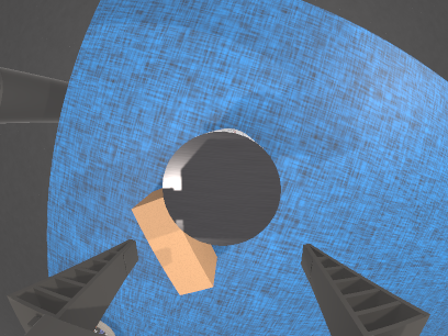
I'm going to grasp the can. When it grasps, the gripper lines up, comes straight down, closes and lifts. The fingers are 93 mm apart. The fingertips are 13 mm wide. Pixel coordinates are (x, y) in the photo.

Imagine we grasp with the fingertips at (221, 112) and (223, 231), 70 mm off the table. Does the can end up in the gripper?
Yes.
